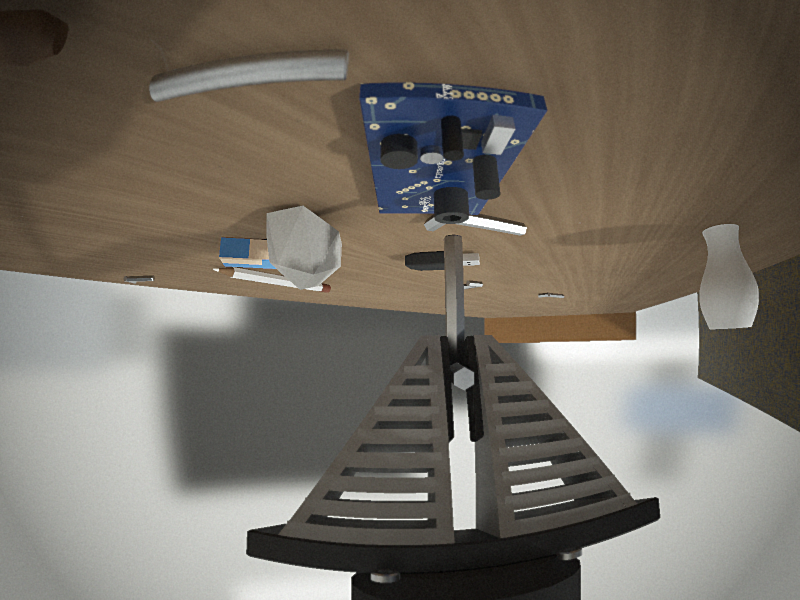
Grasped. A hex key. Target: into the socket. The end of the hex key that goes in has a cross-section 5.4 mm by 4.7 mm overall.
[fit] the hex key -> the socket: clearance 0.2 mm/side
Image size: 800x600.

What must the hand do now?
It's lined up and straight, so push it straight in.

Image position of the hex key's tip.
[452, 236]

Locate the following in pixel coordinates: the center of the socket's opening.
[451, 218]

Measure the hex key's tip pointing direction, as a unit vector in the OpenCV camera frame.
[0.00, -1.00, 0.08]

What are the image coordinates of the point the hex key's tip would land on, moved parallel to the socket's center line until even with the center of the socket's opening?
[451, 218]
